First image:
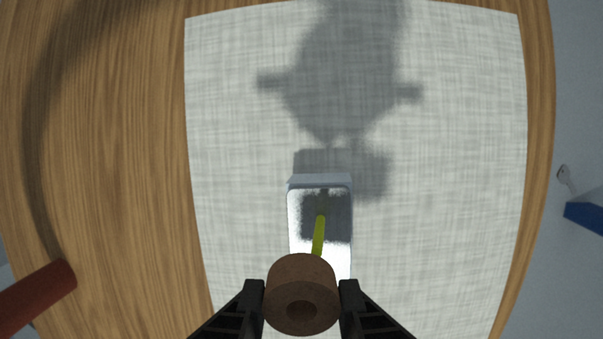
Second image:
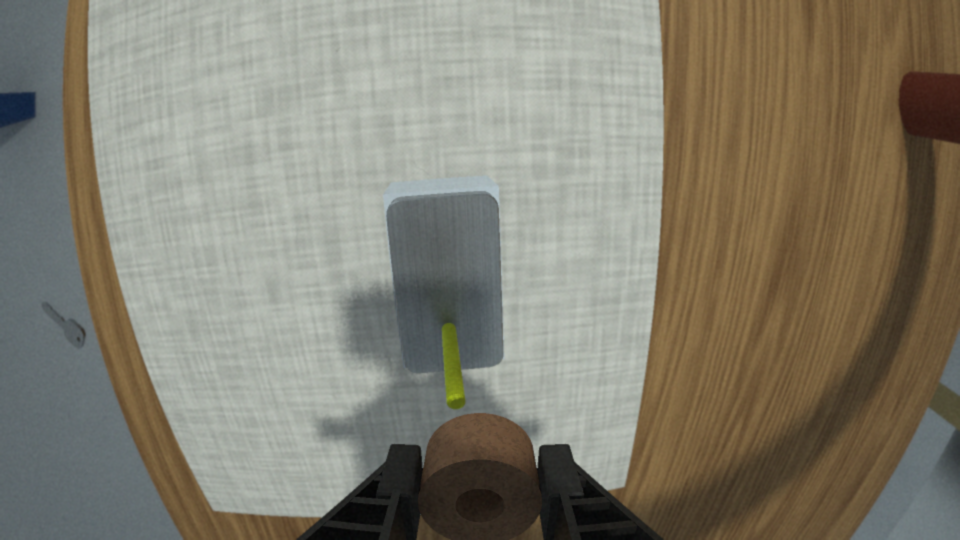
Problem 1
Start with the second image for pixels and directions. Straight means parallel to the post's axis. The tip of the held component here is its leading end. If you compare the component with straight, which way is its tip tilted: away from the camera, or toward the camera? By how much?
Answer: Away from the camera, 5.1 degrees

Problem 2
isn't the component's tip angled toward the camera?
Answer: no

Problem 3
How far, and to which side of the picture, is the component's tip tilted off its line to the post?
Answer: 5.6° to the right

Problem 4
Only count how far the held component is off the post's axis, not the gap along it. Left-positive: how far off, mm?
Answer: -4.8 mm
